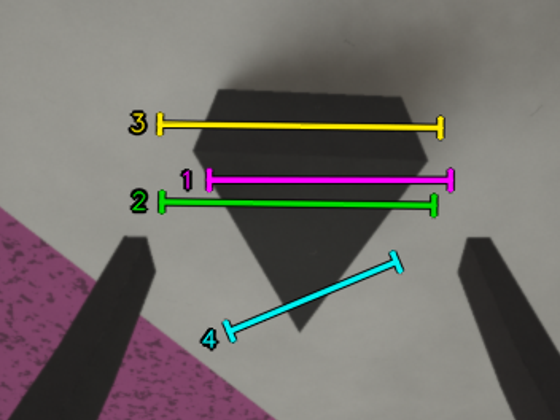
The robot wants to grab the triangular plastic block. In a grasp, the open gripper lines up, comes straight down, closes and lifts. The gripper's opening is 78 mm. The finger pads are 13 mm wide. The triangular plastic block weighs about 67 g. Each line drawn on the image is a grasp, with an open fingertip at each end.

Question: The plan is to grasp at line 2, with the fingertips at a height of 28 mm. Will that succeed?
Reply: Yes.
